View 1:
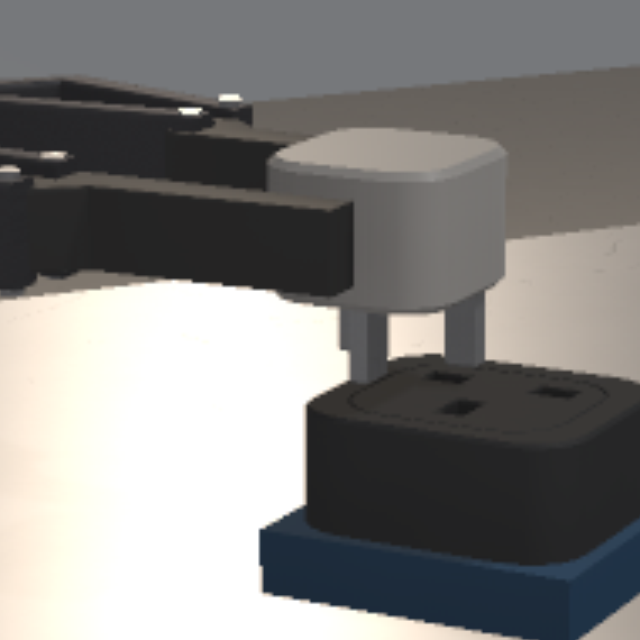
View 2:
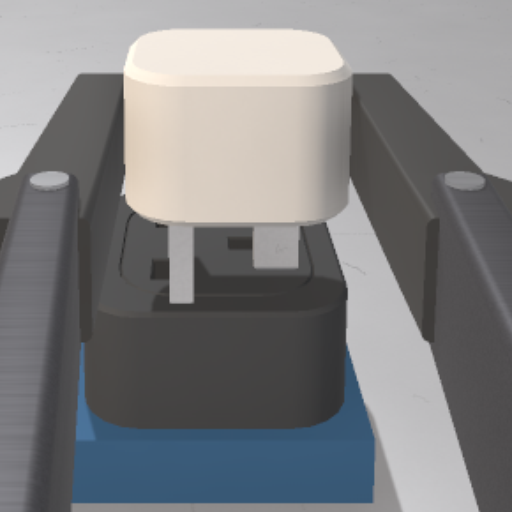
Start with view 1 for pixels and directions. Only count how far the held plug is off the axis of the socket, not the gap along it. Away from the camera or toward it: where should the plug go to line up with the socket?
Toward it

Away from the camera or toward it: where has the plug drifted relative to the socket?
Away from it

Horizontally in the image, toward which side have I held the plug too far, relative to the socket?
The left.

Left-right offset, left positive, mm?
16.6 mm
